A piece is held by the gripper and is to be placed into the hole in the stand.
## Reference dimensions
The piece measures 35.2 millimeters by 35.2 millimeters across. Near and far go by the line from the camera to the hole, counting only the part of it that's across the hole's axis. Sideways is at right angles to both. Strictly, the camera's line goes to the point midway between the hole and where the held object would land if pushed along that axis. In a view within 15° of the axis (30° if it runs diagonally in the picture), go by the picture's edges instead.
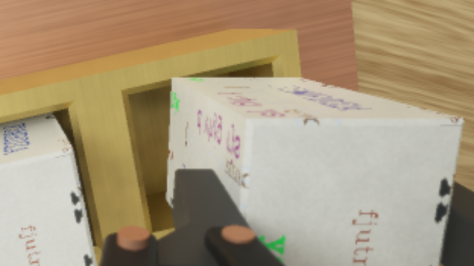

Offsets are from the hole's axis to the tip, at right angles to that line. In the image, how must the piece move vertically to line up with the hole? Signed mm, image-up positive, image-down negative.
-5.3 mm

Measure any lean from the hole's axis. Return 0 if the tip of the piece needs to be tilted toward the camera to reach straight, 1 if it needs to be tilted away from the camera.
0

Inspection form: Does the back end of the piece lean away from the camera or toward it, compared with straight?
The back end leans 5° toward the camera.

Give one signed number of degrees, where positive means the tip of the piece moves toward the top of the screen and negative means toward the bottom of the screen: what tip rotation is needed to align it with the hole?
-3

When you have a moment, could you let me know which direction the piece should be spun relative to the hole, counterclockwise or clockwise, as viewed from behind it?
Counterclockwise

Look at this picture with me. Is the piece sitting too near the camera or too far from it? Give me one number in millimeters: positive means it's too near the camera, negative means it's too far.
-1.8 mm

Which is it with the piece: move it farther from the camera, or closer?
Move it closer to the camera, 1.8 mm.

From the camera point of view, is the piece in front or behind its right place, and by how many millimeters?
Behind, 1.8 mm
